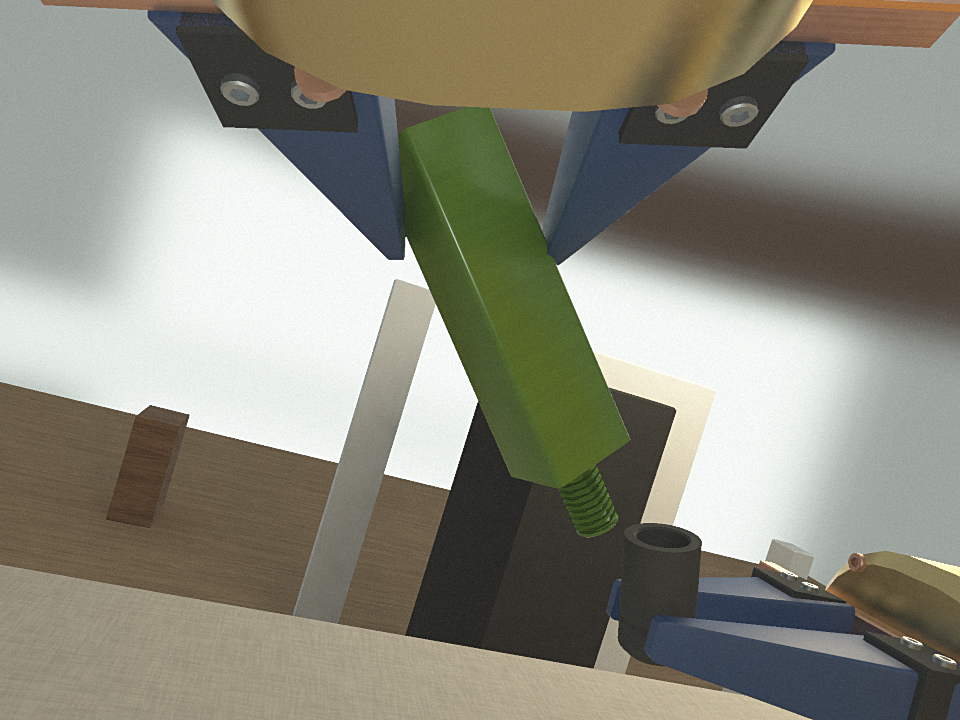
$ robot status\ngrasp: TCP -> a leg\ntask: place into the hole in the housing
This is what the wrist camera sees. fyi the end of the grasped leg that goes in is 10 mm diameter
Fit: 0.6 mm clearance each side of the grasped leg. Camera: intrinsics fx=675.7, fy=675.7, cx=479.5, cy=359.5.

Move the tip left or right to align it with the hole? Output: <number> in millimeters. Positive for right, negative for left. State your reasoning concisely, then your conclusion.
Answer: Tip at [597, 525], hole at [662, 536]
Gap along the axis ≈ 2.1 mm
Pushed straight in, it lands at [597, 534]
Its miss has a component of 65.3 px left
Scale that way ≈ 4.7 px/mm
Offset = 65.3 / 4.7 = 13.9 mm
So: 13.9
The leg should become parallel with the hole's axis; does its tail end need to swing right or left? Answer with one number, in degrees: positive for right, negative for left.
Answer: 24
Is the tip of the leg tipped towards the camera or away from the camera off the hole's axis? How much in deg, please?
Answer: Away, 10°
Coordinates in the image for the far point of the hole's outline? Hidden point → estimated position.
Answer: [661, 527]
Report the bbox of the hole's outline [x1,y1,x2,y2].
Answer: [636, 527, 689, 547]
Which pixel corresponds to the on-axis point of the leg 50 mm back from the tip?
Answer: [508, 317]
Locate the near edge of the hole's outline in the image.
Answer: [663, 546]
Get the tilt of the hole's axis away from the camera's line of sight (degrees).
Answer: 69°
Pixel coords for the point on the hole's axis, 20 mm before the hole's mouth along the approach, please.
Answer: [668, 447]
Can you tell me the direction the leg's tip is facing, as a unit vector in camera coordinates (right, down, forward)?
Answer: [0.40, 0.90, 0.18]
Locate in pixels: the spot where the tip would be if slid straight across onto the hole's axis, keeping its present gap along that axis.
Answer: [663, 527]
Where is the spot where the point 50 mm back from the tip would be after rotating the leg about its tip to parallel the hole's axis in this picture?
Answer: [610, 295]
